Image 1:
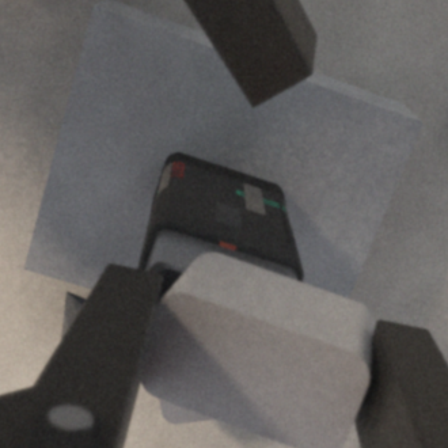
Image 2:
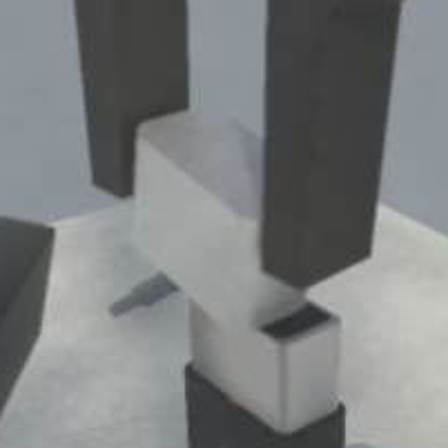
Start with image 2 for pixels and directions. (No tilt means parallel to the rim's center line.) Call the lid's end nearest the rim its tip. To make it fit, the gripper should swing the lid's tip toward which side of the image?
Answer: Right
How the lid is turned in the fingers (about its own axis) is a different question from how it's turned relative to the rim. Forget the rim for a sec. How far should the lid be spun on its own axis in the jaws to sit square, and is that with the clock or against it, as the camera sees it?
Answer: 4 degrees against the clock
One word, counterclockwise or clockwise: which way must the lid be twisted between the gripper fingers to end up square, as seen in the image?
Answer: counterclockwise
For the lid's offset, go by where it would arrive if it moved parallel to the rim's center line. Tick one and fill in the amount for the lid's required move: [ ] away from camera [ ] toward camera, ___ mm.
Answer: Toward camera, 5.2 mm
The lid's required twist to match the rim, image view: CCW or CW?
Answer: CW
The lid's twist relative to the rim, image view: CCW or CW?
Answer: CCW
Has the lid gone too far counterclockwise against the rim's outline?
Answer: Yes
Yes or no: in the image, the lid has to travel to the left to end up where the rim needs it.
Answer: No
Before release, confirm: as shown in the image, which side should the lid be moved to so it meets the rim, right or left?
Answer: Right
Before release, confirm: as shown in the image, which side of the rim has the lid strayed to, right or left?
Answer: Left
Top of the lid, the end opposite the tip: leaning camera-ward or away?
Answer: Camera-ward
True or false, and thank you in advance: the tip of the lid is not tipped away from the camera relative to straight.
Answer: False
